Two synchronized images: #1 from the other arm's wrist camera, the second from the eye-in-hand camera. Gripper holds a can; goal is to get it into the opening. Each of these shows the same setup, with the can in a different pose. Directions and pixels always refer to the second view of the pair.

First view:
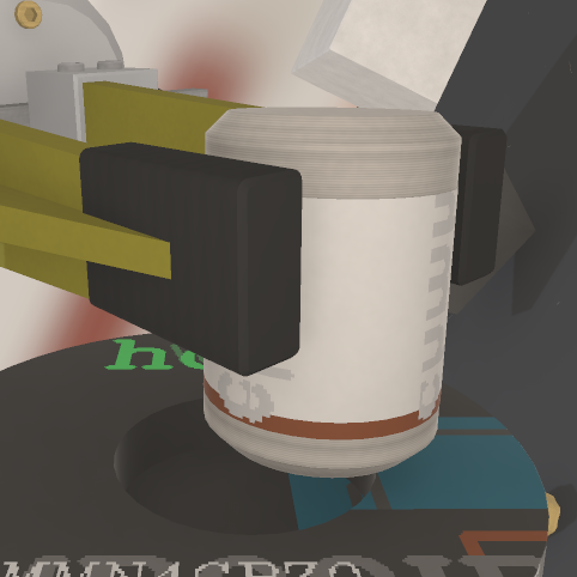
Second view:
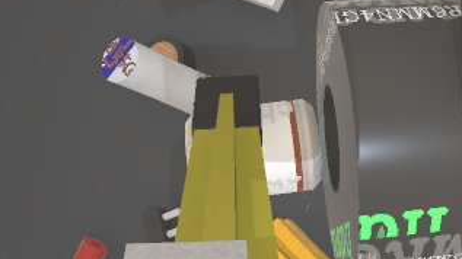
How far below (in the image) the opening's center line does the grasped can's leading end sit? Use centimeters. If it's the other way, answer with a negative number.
0.08
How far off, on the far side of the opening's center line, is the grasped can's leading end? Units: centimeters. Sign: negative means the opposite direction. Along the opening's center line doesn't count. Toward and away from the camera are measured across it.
0.71
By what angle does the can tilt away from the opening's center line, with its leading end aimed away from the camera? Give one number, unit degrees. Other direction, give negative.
0
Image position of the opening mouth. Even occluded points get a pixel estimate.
x=331, y=138
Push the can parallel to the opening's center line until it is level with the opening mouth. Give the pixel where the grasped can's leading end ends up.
x=328, y=142

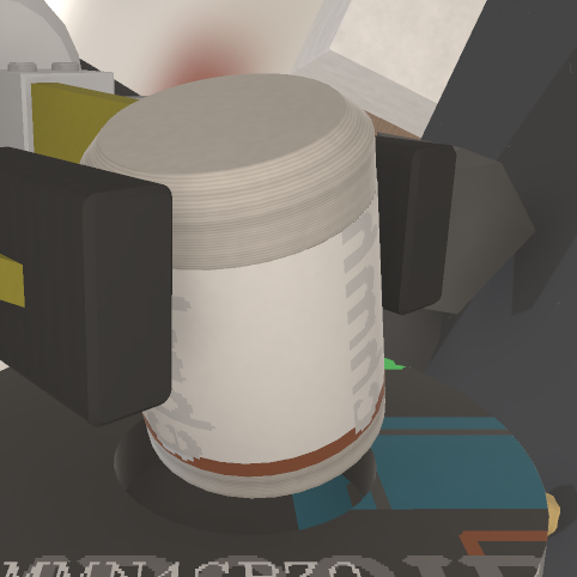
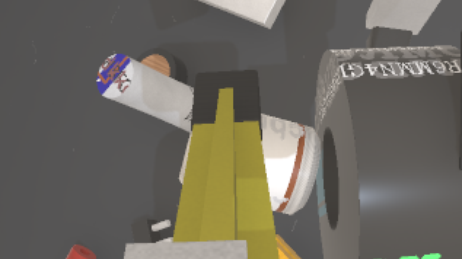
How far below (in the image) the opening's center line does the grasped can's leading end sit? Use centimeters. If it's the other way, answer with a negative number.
-0.18
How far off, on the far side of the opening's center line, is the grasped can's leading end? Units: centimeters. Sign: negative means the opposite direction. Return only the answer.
0.22
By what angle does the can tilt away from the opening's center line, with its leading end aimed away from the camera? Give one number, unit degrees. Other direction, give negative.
7
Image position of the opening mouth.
x=330, y=178
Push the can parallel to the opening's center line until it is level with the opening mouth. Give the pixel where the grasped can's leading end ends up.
x=328, y=171

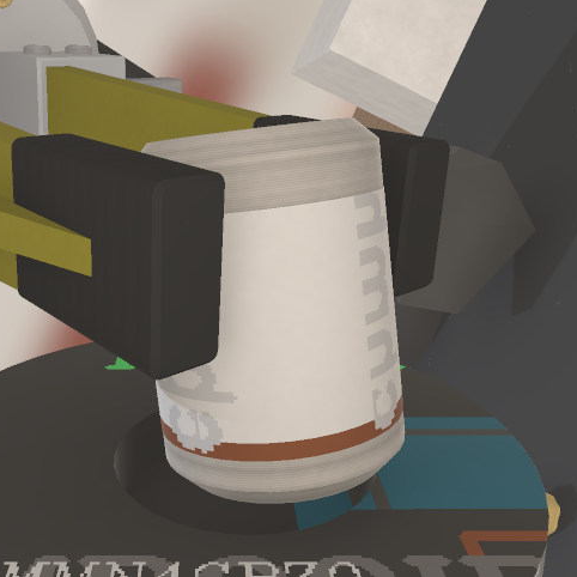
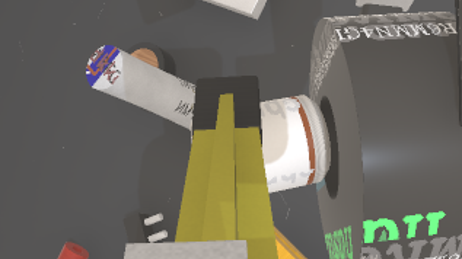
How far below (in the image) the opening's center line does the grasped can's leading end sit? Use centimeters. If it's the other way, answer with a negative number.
-0.29
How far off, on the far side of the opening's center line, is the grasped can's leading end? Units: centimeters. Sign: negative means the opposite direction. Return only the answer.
0.44
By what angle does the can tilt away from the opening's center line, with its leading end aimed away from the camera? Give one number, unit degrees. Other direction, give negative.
8
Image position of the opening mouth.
x=328, y=147
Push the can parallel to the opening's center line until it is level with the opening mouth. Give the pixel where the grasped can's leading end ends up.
x=324, y=136

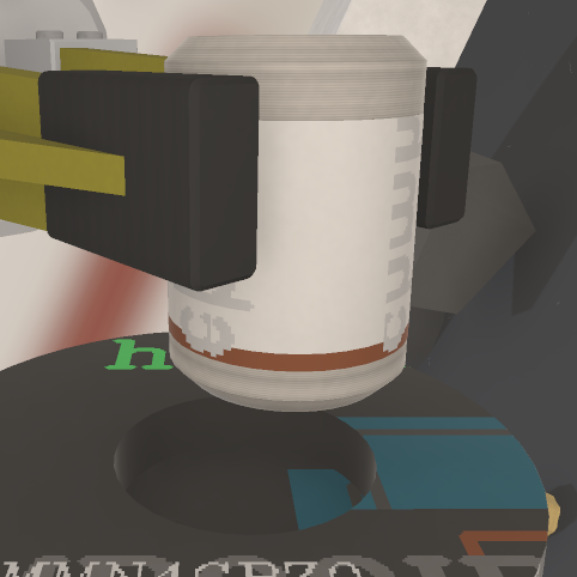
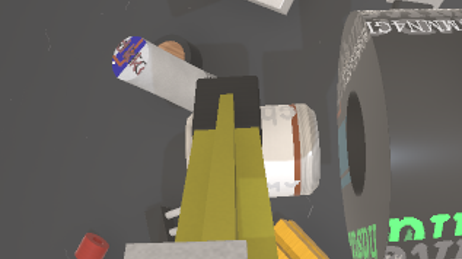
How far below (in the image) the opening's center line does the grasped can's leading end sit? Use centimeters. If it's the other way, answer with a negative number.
0.07
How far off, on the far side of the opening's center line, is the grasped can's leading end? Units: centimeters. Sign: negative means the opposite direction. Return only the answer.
0.38
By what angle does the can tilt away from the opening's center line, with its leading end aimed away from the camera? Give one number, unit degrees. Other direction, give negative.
0
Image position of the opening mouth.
x=355, y=143
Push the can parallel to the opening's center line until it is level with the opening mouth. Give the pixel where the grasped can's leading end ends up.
x=352, y=146
